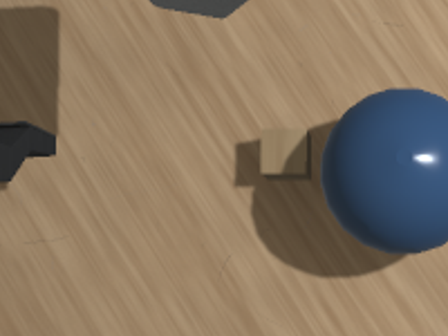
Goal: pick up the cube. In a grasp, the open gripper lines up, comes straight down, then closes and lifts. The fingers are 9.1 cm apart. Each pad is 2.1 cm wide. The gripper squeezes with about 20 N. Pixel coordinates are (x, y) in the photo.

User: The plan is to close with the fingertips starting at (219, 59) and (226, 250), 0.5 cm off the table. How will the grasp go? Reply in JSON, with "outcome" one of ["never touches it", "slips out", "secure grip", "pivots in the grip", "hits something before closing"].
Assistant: {"outcome": "never touches it"}
